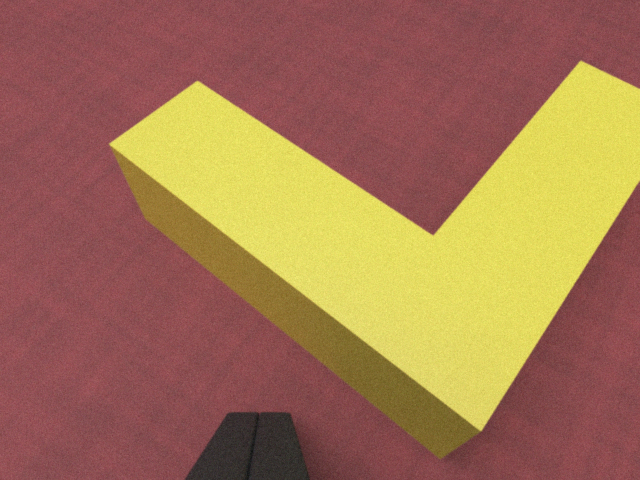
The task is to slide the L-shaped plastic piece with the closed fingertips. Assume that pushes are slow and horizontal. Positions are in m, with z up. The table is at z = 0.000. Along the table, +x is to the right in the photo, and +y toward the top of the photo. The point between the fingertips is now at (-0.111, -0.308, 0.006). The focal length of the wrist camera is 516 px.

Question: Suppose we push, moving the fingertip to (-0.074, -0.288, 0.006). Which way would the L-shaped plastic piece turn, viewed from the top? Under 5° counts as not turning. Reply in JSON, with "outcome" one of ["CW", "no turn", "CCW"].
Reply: {"outcome": "CCW"}
